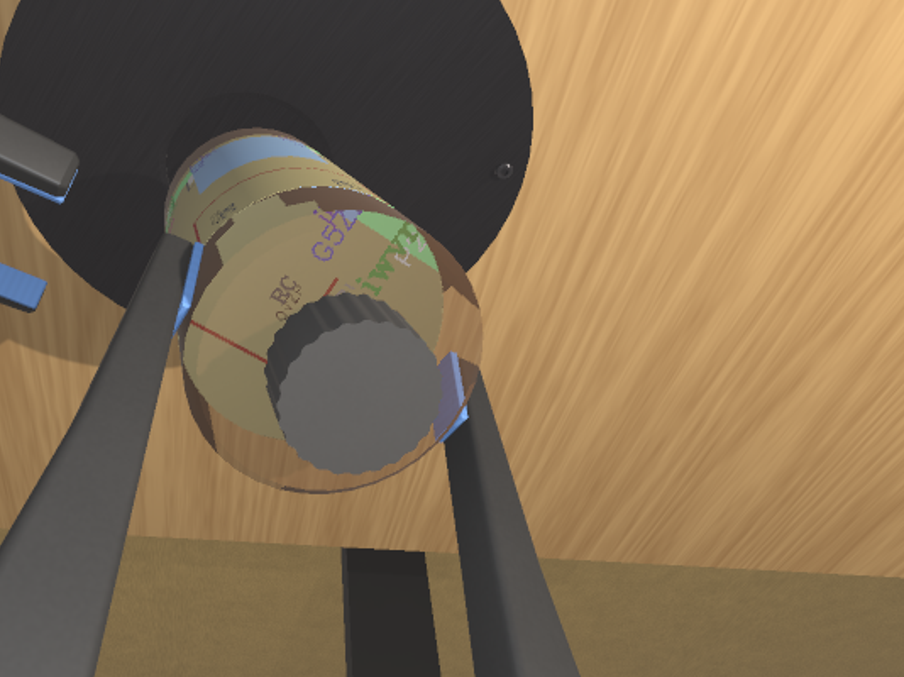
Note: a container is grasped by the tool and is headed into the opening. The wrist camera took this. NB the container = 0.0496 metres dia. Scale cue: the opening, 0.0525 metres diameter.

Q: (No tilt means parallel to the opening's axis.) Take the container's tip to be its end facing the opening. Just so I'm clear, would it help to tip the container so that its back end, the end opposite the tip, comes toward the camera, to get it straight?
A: No
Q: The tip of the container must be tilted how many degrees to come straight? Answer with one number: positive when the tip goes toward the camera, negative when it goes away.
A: +22.4°
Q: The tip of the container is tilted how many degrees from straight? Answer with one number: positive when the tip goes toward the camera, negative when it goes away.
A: -22.4°
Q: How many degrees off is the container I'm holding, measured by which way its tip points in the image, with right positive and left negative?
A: -8.6°
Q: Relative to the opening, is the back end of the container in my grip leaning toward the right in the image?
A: Yes
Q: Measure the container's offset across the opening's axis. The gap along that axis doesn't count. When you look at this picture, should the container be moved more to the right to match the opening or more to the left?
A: left
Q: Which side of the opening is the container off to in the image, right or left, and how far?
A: Right, 3.3 mm
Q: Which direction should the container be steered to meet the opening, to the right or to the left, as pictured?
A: It should be steered to the left.
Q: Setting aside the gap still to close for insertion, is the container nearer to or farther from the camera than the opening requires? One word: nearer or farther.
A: nearer
